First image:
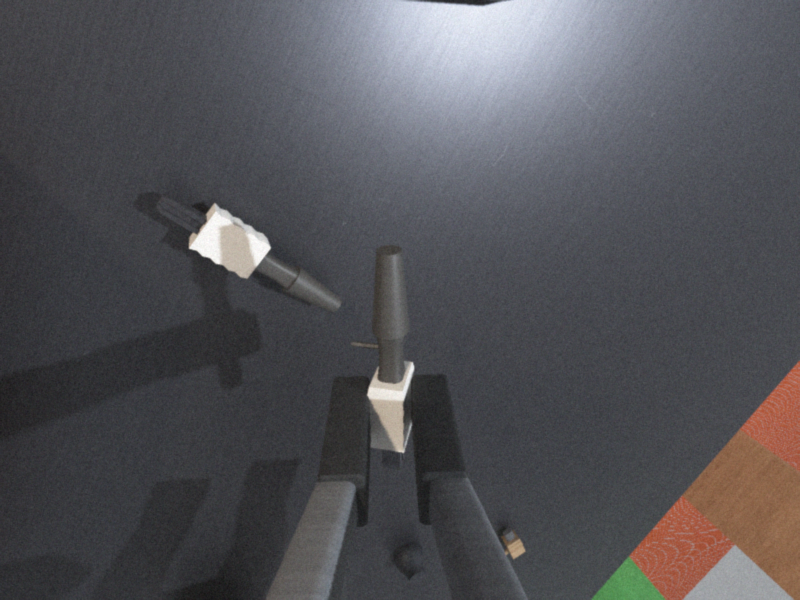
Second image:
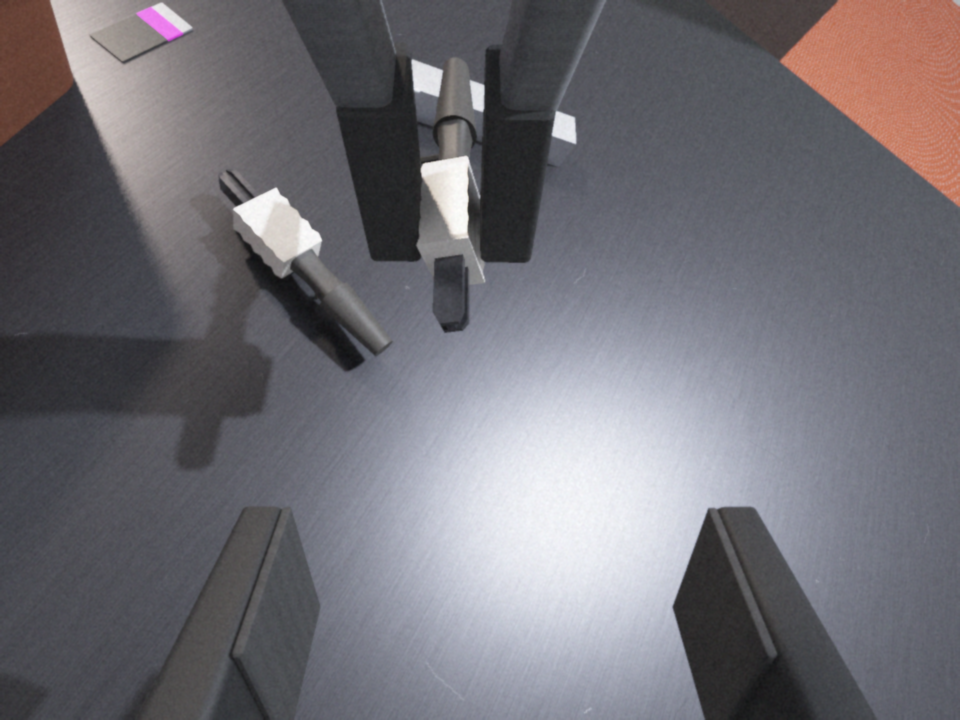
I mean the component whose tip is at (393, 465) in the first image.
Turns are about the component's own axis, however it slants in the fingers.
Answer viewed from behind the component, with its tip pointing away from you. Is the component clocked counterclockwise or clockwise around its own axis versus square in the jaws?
Clockwise

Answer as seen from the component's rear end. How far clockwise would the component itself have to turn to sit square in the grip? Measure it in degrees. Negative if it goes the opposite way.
-14

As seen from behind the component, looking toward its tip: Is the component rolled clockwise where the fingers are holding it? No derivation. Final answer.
Yes

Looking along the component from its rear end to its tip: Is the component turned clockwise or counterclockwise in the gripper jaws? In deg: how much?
14 degrees clockwise

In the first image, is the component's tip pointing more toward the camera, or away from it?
Away
